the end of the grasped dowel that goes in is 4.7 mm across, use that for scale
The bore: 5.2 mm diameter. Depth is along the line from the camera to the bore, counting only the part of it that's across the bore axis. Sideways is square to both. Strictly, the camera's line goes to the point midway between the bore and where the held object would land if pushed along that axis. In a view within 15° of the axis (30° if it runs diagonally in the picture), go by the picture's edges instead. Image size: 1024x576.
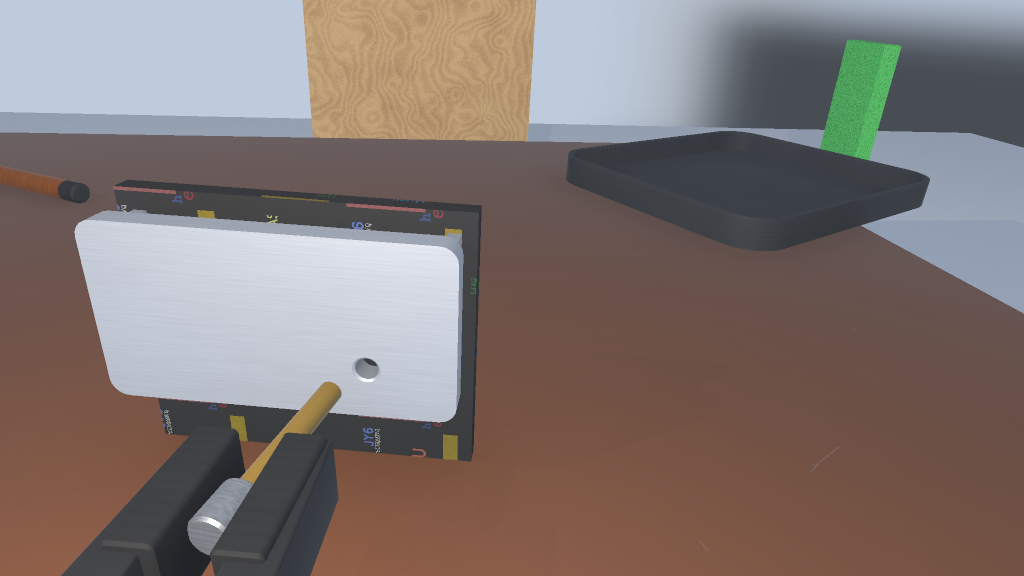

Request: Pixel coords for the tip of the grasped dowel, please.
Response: (330, 391)
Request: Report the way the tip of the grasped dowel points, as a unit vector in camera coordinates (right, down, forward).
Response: [0.21, -0.40, 0.89]
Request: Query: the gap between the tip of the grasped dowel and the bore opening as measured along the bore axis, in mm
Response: 7
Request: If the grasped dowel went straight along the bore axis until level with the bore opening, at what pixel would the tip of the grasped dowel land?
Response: (341, 372)
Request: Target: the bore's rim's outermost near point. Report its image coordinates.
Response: (371, 361)
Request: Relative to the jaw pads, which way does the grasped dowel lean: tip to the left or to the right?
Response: right
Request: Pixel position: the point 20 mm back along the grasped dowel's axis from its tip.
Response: (280, 451)
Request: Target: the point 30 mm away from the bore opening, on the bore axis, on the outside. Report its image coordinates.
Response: (319, 460)
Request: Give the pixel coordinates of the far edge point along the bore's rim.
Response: (361, 378)
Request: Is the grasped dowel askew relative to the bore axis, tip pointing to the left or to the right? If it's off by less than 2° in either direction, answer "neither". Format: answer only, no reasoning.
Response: right
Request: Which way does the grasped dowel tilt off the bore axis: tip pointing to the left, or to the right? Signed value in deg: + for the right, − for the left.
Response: 7
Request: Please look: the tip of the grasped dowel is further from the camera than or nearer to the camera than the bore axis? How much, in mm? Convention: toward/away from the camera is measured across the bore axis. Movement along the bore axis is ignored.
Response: 3 mm further
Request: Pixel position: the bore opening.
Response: (366, 370)
